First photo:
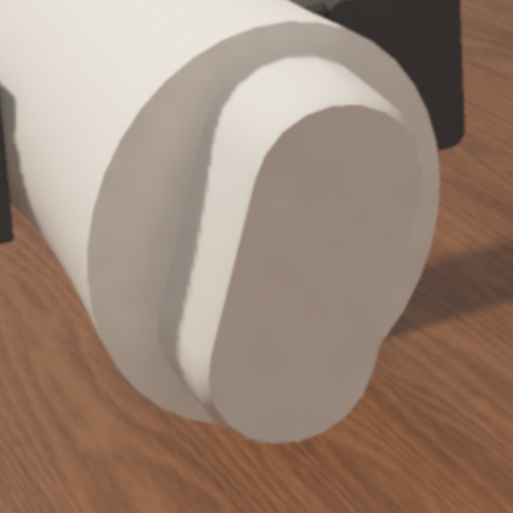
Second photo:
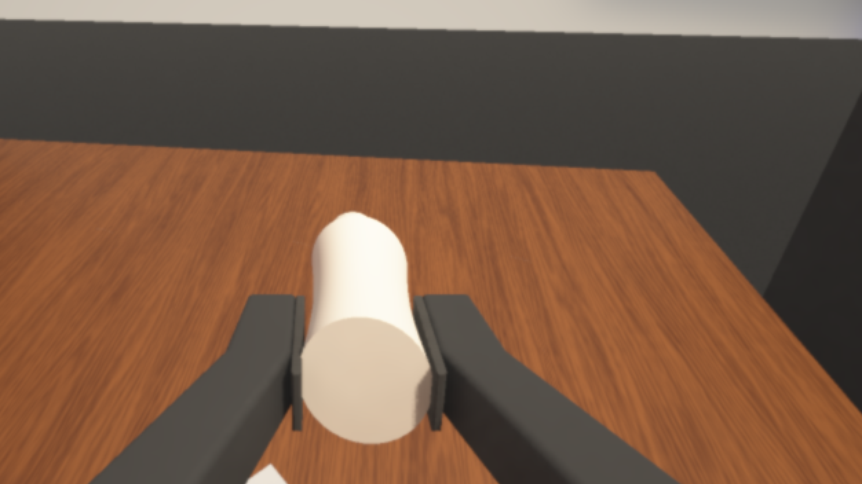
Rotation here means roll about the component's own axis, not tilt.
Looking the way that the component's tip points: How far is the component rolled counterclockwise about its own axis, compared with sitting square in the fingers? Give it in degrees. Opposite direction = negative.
18

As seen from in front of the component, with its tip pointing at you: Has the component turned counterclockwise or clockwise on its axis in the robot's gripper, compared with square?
Clockwise

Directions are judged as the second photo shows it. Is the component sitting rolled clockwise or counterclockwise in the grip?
Counterclockwise
